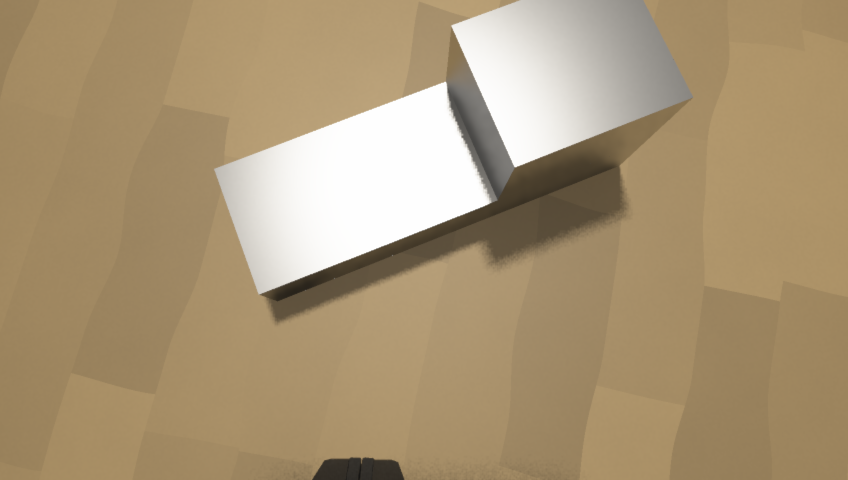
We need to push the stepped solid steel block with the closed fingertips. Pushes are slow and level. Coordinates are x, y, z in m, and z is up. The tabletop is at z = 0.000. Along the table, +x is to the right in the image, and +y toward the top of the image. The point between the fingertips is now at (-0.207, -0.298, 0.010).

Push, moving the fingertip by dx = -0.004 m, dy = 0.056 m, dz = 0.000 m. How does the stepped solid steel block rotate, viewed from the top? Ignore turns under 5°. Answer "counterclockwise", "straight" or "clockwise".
clockwise

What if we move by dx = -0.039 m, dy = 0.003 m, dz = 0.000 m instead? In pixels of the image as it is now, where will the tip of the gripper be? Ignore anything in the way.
(155, 457)
